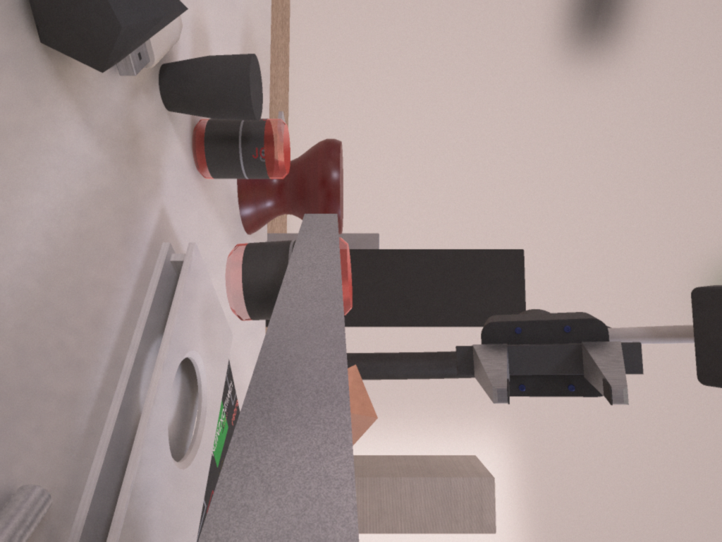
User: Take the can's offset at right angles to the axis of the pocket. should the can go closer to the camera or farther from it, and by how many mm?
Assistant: farther from the camera, 10.9 mm

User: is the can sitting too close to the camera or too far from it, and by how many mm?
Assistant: too close to the camera, 10.9 mm

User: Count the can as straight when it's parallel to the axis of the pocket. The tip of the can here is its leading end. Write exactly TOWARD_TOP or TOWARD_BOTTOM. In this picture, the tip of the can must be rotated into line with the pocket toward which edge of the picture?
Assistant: TOWARD_TOP

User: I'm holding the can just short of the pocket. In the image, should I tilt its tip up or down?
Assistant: Up

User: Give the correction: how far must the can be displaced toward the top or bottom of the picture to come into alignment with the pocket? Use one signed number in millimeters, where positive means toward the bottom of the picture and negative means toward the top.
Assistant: +39.3 mm

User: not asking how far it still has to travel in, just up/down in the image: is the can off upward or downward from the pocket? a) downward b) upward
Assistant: b

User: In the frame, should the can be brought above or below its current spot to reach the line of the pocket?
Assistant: Below

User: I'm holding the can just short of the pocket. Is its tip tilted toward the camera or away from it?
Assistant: Away from the camera.
